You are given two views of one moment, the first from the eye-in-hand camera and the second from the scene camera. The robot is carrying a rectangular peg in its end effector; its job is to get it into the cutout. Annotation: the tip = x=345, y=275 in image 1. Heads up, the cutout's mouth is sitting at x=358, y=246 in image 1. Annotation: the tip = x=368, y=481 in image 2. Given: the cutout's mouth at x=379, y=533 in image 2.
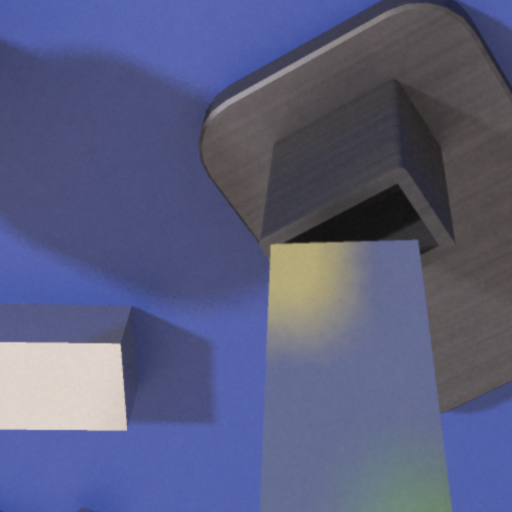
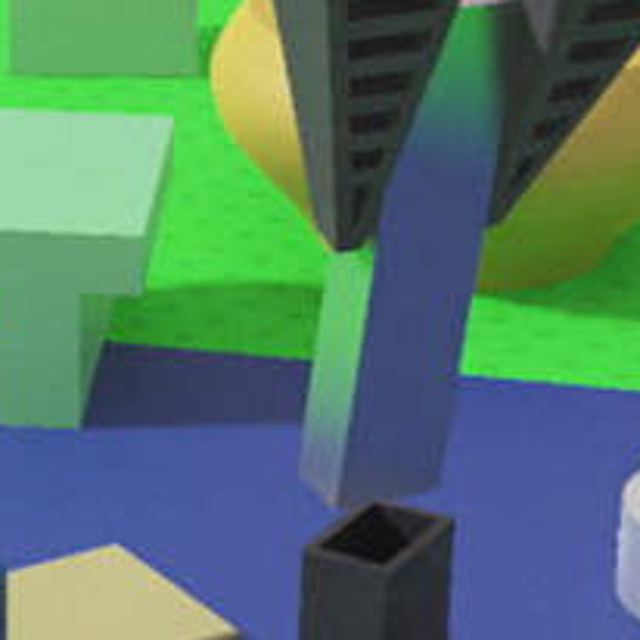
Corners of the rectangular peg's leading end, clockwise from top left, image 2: x=297, y=474, x=401, y=454, x=439, y=489, x=335, y=510
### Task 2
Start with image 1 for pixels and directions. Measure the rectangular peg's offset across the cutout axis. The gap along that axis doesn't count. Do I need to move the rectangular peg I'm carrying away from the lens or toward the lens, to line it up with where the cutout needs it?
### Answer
I need to move it away from the lens.
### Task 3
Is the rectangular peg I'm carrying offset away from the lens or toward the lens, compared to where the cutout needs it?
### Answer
It's offset toward the lens.
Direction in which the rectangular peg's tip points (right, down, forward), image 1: [-0.07, -0.54, 0.84]
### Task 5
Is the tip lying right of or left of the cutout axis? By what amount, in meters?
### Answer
Left, 0.002 m
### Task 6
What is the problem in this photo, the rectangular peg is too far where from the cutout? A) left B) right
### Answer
A
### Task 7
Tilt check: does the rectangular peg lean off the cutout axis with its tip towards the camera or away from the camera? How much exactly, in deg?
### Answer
Towards, 7 deg
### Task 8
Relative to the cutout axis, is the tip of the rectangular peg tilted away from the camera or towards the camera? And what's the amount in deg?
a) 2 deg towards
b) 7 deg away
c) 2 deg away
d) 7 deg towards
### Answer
d
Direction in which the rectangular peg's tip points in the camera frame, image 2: [-0.12, 0.86, 0.50]
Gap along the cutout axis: 0.009 m
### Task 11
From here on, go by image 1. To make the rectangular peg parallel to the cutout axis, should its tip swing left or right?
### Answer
Right
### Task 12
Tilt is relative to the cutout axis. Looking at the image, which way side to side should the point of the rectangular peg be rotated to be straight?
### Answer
Right
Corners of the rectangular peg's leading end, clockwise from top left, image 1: x=270, y=244, x=418, y=239, x=415, y=304, x=274, y=309
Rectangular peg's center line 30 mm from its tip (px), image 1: x=352, y=459
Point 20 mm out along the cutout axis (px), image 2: x=384, y=412
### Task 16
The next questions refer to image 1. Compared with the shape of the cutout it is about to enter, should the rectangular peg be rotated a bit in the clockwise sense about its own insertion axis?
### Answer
No
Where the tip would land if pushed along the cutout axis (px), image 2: x=366, y=533
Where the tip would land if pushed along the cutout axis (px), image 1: x=345, y=240
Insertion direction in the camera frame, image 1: [-0.03, -0.43, 0.90]
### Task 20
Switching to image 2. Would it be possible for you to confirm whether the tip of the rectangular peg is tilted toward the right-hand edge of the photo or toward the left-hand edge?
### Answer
It is tilted toward the left-hand edge.
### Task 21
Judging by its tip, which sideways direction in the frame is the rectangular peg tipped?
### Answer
Left
